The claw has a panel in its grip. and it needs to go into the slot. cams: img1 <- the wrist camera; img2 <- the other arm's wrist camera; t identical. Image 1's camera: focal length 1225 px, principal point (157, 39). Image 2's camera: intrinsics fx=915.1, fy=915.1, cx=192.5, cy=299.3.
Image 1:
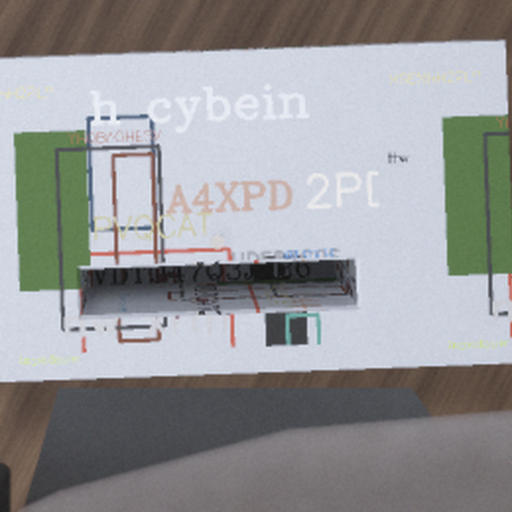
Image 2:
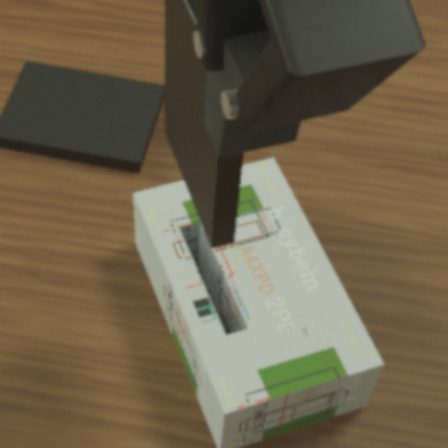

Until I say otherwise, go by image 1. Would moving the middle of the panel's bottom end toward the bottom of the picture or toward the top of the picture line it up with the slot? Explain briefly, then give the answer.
Leading end at (234, 413), slot at (219, 287)
Gap along the axis ≈ 40.5 mm
Pushed straight in, it lands at (217, 327)
Its miss has a component of 39.3 px toward the bottom of the picture
Scale that way ≈ 7.01 px/mm
Offset = 39.3 / 7.01 = 5.6 mm
Answer: up
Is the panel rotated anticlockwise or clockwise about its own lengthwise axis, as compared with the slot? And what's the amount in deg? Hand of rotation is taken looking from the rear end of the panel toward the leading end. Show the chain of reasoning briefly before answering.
Across its leading end, its midline runs from (58, 413) to (411, 414)
Matched to the slot, that would run from (59, 420) to (410, 407)
So it's rolled about 2° clockwise
Answer: 2 deg clockwise
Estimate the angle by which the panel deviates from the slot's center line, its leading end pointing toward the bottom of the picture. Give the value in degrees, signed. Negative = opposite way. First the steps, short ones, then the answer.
Leading end at (234, 413)
10 mm back along its center line: (240, 444)
If it were straight, that would be at (241, 444)
The difference has a component of 0.0 px toward the bottom of the picture
At about 9.85 px/mm, that's 0.0 / 9.85 = 0.0 mm
Its rear end leans asin(0.0 / 10) = 0° that way
Answer: 0
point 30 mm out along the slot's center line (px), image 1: (231, 339)
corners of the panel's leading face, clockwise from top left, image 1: (58, 387), (411, 387), (411, 440), (58, 440)
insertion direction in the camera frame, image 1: [0.00, 0.00, 1.00]
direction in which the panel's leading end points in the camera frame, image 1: [0.00, 0.00, 1.00]
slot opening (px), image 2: (212, 275)
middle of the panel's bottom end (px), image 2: (198, 186)
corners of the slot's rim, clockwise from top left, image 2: (179, 226), (200, 221), (248, 327), (226, 334)
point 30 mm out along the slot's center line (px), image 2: (217, 209)
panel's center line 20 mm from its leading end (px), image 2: (200, 129)
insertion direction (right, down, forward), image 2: [-0.03, 0.55, 0.83]
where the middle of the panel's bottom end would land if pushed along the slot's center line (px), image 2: (193, 279)
